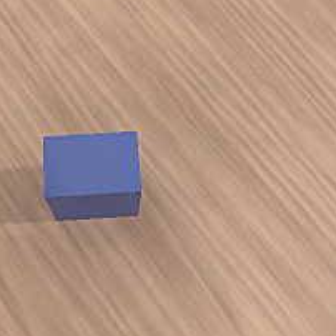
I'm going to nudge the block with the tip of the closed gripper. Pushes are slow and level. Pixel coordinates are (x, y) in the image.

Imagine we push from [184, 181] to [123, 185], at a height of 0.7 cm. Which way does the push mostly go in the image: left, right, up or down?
left

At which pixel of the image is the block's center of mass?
[93, 179]

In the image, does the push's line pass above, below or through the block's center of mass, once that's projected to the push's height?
Through it

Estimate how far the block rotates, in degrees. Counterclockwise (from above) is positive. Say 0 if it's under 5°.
0
